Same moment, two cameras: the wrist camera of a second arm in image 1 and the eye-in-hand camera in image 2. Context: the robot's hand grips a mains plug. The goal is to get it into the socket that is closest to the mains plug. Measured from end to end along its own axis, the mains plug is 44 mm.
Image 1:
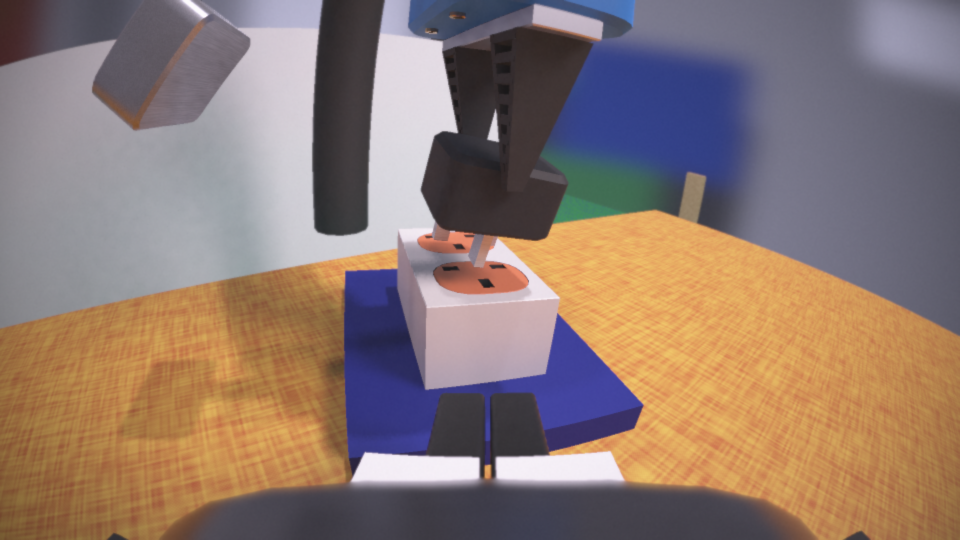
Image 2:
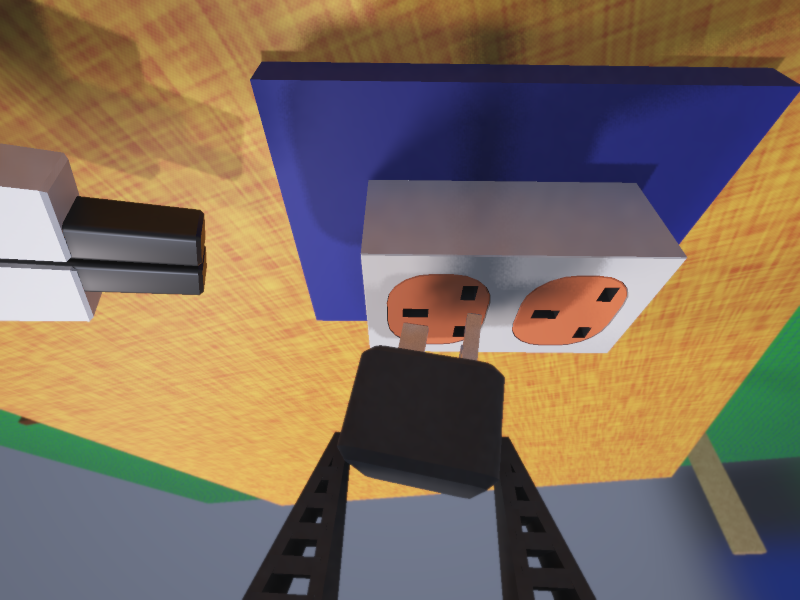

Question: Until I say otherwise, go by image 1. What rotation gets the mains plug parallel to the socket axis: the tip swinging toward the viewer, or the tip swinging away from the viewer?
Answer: toward
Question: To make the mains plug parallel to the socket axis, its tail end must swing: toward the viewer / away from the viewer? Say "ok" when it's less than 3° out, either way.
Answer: away
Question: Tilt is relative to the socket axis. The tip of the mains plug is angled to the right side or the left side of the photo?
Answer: It is angled to the left side.
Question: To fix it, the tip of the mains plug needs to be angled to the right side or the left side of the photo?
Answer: It needs to be angled to the right side.
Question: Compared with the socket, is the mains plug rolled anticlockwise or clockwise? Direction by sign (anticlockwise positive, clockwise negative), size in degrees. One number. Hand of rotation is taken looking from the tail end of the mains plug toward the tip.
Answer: 3
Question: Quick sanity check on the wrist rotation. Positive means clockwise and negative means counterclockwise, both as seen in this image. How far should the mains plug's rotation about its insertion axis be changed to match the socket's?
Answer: 3°
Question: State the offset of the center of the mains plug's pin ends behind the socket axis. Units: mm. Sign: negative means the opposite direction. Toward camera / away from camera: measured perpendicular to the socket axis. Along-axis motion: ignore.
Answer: -2
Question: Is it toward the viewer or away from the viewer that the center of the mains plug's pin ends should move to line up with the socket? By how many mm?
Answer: 2 mm away
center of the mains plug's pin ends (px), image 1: (469, 252)
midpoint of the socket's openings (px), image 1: (480, 275)
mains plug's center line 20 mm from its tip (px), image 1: (483, 209)
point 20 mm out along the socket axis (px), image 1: (484, 231)
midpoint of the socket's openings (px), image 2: (437, 313)
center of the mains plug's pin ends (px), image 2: (439, 329)
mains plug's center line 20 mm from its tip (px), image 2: (429, 390)
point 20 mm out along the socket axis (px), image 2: (440, 364)
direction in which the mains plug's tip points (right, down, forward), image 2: [0.20, -0.85, 0.50]
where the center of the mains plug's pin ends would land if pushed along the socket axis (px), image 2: (437, 303)
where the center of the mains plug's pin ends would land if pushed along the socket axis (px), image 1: (468, 276)
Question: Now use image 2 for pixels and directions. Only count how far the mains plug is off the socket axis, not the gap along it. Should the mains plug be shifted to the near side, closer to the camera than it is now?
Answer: No
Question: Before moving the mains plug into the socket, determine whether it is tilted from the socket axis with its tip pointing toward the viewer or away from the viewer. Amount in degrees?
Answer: 8° toward
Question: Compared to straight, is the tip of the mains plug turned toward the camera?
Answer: Yes
